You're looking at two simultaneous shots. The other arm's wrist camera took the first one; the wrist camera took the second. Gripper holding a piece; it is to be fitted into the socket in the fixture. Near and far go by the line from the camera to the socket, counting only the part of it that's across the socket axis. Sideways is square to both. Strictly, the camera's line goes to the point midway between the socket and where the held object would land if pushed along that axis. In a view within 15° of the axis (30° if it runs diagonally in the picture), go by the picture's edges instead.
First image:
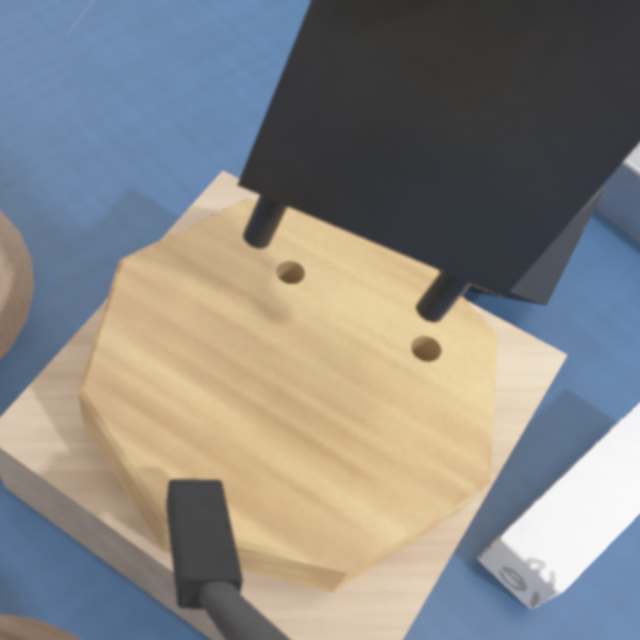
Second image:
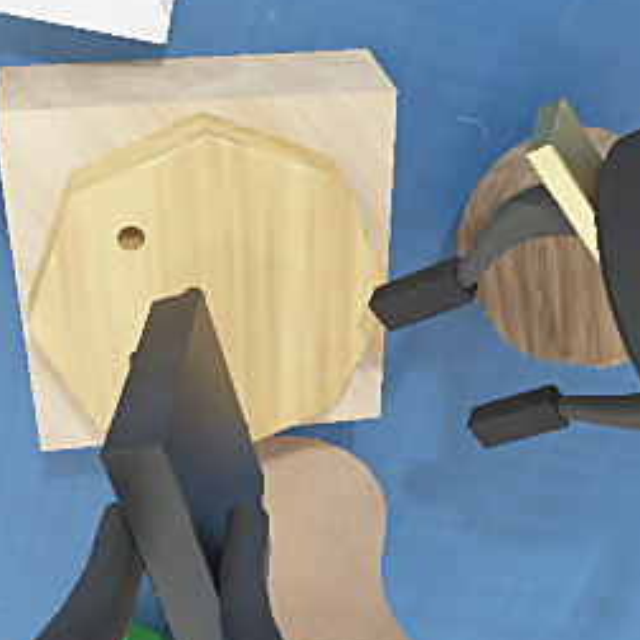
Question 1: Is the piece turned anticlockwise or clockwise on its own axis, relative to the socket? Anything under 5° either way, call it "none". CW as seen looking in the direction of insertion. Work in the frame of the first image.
anticlockwise
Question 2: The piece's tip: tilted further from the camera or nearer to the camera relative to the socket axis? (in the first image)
nearer
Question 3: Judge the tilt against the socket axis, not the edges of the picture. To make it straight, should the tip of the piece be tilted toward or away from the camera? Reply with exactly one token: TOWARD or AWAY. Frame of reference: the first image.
AWAY
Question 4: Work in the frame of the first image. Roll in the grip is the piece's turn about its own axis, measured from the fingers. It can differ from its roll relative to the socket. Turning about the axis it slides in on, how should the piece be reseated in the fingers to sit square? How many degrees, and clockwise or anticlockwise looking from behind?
15 degrees clockwise
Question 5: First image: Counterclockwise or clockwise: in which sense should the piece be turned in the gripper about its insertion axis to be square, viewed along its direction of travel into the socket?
Clockwise
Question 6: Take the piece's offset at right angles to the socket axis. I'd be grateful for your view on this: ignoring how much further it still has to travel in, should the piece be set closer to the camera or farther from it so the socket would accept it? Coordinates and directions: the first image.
farther
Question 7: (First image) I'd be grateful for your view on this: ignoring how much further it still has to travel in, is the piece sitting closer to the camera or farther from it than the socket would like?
closer
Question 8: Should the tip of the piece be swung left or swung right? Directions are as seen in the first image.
It should be swung right.
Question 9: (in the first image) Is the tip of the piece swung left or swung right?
It's swung left.
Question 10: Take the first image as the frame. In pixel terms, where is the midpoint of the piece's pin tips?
(341, 276)
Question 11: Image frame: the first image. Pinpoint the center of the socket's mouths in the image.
(356, 309)
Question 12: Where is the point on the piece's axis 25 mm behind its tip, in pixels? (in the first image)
(405, 170)
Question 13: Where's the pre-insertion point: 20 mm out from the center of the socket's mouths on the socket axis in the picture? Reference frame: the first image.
(379, 252)
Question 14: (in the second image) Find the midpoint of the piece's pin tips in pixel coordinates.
(216, 364)
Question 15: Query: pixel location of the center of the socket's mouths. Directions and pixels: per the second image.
(136, 301)
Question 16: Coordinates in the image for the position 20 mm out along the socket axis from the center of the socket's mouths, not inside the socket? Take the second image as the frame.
(142, 344)
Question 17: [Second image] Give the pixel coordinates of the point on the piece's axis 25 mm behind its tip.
(206, 417)
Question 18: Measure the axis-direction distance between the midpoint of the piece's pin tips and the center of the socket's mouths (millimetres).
28.7
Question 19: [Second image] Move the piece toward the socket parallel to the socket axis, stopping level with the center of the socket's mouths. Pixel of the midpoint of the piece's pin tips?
(201, 301)
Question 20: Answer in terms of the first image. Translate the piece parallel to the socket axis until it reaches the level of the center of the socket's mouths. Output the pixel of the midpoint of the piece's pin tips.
(313, 357)
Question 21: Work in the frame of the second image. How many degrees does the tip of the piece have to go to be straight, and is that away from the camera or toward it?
8°, toward the camera
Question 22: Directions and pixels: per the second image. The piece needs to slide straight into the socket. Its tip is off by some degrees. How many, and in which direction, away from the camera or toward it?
8 degrees, away from the camera.
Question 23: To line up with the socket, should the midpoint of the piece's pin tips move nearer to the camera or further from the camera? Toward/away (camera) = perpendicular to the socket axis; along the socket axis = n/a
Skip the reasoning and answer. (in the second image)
nearer
